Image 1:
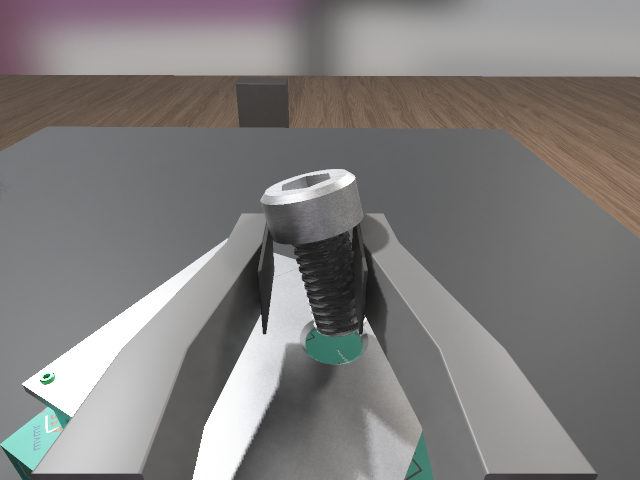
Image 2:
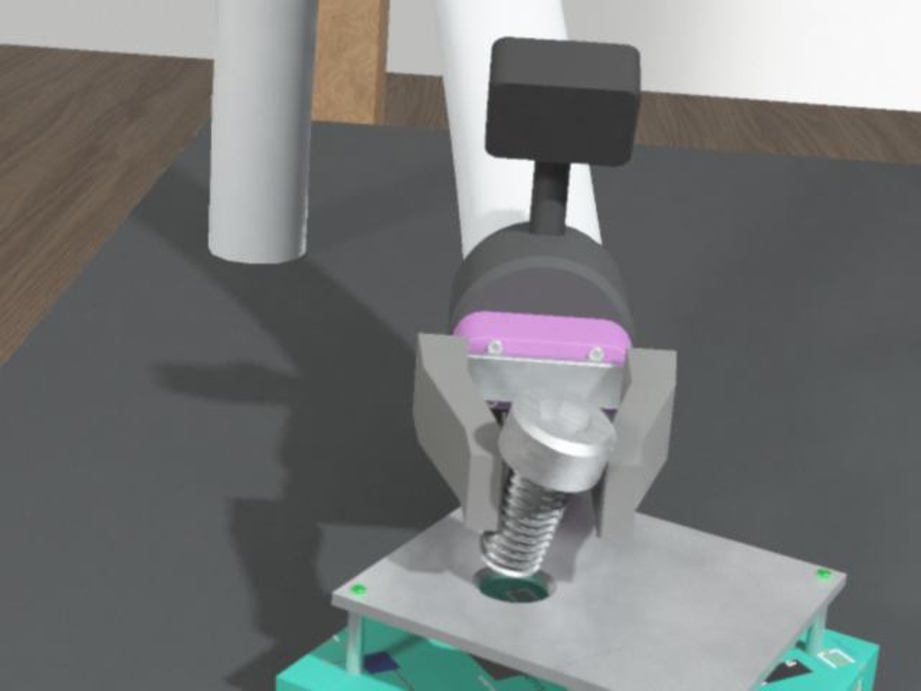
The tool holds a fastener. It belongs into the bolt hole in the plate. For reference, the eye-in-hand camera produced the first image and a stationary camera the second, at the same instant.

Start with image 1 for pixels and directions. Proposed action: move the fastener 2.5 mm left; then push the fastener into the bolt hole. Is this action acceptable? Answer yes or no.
No. Tilt the fastener's tail end 15 deg right and 10 deg towards the camera, pivoting on its leading end. Then make that move, and guide it straight in.
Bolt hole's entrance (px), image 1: (334, 338)
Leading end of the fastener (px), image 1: (341, 322)
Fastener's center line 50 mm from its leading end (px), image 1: (307, 189)
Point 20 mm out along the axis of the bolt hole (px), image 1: (335, 295)
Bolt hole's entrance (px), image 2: (514, 582)
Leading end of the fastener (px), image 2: (508, 556)
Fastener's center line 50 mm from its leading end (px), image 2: (563, 423)
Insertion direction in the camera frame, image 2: [-0.07, 0.94, 0.34]
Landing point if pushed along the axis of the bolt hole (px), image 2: (506, 581)
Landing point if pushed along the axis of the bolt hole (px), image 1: (340, 339)
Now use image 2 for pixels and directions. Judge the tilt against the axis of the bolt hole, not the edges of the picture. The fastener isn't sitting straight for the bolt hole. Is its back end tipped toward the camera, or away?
Toward
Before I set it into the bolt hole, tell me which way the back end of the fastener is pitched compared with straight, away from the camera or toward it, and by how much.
Toward the camera by 11°
